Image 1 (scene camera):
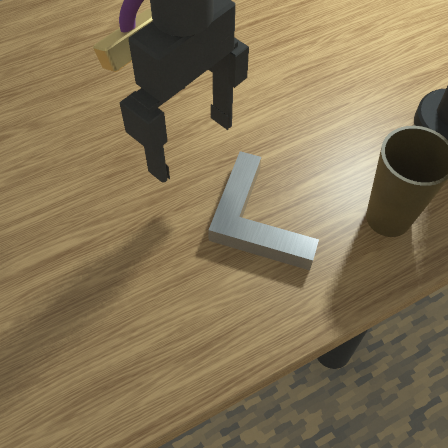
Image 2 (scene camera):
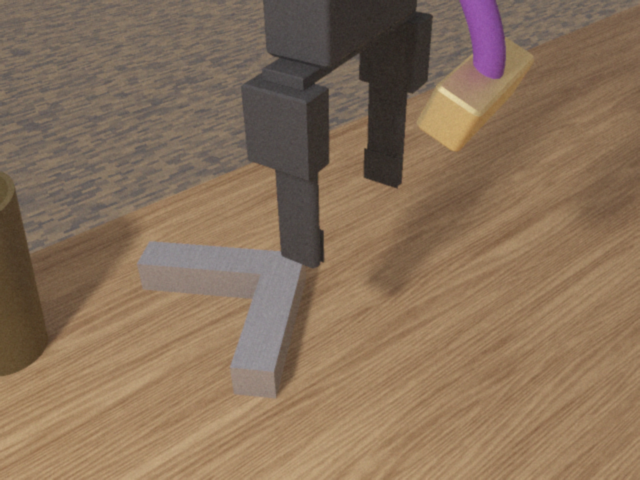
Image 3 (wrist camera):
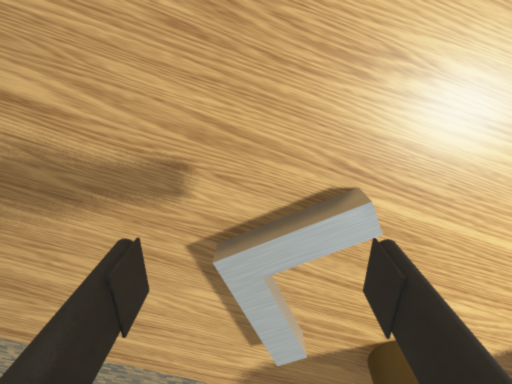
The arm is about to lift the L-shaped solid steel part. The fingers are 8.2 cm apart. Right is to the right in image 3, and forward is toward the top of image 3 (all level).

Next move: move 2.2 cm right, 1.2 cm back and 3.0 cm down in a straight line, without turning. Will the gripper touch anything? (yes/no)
no
